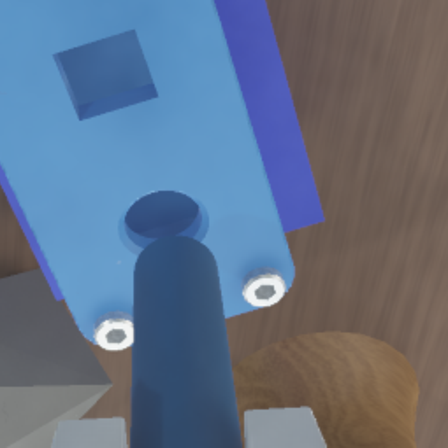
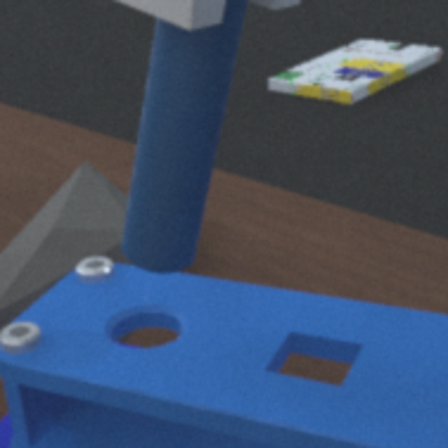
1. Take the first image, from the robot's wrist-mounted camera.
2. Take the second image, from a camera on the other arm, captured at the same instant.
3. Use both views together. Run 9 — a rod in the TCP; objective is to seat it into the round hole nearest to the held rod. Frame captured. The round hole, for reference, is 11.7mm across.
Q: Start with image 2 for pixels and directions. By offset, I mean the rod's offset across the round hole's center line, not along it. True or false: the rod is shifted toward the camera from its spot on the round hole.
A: True

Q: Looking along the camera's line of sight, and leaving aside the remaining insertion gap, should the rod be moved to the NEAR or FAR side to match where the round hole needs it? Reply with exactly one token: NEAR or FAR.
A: FAR

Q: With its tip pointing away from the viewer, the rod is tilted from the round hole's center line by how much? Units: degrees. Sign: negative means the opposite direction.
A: 6.0

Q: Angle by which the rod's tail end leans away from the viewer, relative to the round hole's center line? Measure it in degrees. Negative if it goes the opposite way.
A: -6.0

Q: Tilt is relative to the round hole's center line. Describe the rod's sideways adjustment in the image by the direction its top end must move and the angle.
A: Left, 13.5°

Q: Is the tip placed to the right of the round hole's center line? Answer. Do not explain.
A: Yes

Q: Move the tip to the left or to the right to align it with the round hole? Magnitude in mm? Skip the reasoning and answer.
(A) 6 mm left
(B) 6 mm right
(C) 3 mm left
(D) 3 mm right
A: C
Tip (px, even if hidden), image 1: (175, 269)
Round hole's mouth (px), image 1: (163, 225)
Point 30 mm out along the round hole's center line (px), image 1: (192, 386)
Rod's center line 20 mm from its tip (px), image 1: (180, 356)
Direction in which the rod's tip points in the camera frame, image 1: [-0.01, -0.27, 0.96]
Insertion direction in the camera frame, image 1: [-0.11, -0.49, 0.86]
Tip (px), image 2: (156, 256)
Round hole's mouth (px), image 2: (146, 325)
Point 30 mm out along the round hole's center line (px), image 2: (127, 151)
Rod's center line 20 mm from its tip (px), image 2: (178, 137)
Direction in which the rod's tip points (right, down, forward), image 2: [-0.13, 0.85, 0.51]
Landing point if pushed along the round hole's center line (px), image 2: (164, 333)
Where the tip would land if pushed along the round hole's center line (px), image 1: (163, 204)

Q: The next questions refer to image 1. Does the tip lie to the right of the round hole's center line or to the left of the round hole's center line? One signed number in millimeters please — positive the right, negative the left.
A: 1

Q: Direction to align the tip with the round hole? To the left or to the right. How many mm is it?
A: 1 mm left

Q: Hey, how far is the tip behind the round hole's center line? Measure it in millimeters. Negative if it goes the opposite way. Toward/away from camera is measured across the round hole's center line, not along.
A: -4
